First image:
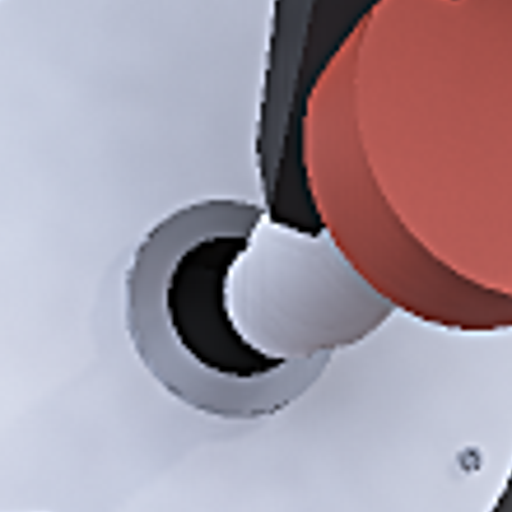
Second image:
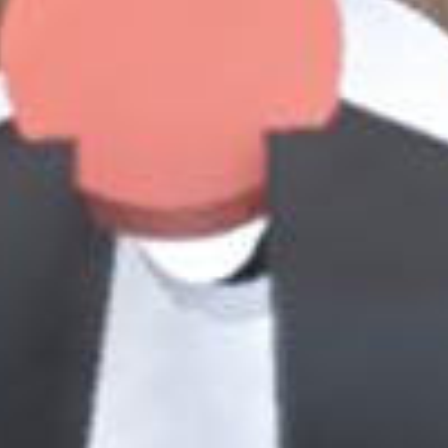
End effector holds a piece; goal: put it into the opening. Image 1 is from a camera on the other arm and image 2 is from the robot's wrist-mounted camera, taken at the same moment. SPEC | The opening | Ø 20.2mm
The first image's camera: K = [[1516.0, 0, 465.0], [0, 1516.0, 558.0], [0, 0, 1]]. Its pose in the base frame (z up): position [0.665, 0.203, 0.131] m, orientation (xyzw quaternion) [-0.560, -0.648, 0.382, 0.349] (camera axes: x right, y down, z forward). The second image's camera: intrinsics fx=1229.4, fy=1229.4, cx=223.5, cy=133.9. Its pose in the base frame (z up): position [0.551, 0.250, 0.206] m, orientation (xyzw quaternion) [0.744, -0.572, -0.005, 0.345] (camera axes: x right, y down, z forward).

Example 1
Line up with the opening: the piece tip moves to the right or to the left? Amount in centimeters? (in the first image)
Left, 0.54 cm
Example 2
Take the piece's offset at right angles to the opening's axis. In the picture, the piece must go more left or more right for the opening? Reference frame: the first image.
More left
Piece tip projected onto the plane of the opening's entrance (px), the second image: [202, 234]
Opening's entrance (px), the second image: [233, 224]
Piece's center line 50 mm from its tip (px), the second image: [183, 114]
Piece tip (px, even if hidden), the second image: [201, 228]
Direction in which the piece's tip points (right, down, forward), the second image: [0.03, 0.35, 0.94]
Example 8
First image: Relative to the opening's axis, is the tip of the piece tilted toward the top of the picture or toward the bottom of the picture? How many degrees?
Down, 0.2°
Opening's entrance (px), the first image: [237, 306]
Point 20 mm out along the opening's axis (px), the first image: [286, 268]
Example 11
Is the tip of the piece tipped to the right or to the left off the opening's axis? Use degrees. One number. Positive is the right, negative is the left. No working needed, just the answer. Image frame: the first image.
0.5
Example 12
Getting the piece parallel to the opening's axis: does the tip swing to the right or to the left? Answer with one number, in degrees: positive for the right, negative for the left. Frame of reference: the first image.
-0.5
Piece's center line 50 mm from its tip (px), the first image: [430, 189]
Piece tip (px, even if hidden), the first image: [280, 301]
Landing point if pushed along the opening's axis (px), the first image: [272, 307]
